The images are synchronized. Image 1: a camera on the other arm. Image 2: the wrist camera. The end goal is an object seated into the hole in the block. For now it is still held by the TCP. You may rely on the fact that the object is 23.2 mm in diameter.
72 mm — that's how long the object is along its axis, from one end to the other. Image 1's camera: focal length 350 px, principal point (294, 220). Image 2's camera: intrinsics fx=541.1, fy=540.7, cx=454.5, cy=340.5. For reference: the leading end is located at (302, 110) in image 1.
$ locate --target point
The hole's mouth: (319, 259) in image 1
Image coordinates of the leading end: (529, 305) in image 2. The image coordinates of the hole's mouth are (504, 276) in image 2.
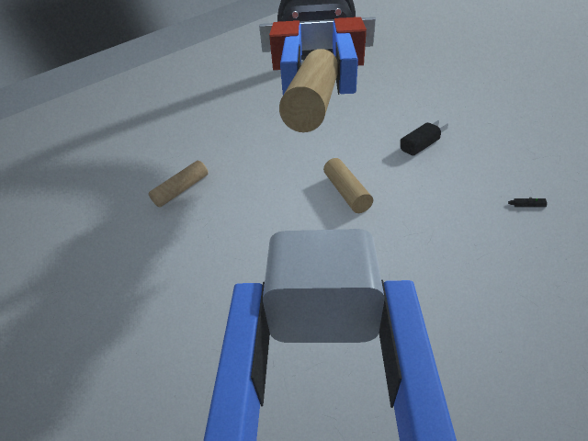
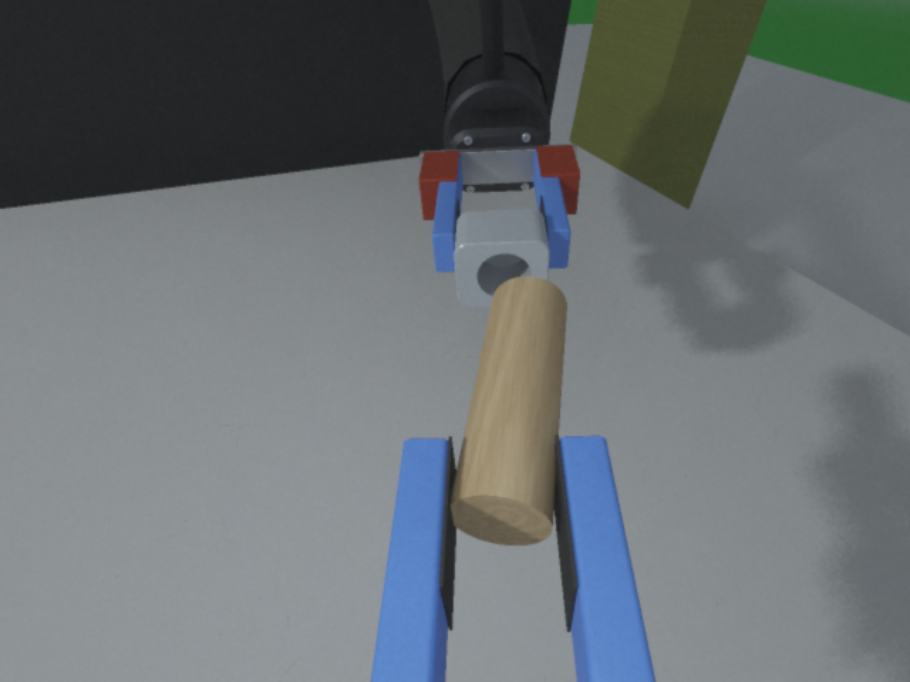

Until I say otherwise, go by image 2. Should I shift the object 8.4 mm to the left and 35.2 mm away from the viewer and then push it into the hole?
No. Tilt the object's tail end 8.7 degrees to the right and 3.1 degrees toward the viewer, pivoting on its leading end. Then make that move, and push it straight in.
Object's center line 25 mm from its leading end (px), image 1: (309, 93)
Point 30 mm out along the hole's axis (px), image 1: (317, 212)
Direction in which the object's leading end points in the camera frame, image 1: [-0.19, 0.62, -0.76]
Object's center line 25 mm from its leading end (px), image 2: (521, 365)
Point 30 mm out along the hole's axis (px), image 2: (506, 319)
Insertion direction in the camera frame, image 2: [0.04, -0.67, 0.74]
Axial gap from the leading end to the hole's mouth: 66.0 mm
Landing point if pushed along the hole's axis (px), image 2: (519, 203)
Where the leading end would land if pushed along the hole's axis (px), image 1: (298, 192)
